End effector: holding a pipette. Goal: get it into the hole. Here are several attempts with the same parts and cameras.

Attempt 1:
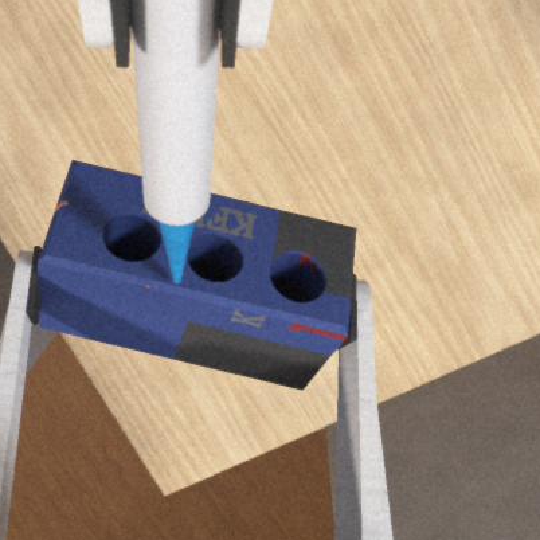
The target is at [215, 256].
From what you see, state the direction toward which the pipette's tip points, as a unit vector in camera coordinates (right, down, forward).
[0.01, 0.52, 0.85]
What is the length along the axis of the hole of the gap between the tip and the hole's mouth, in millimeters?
2.7

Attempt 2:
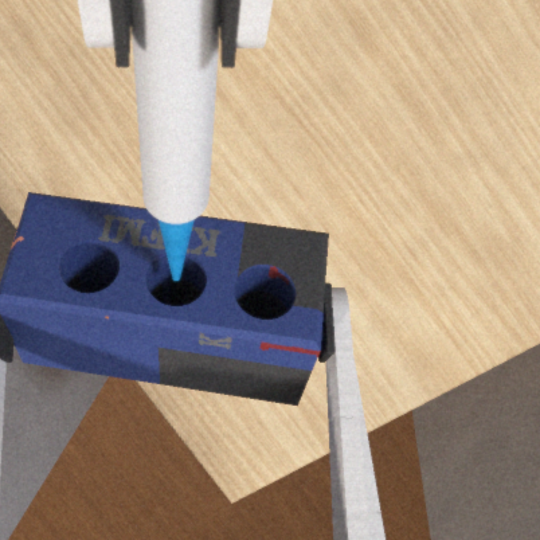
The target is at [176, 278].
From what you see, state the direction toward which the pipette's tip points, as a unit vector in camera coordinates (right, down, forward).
[0.01, 0.52, 0.86]
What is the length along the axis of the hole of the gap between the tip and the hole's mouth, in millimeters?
0.5
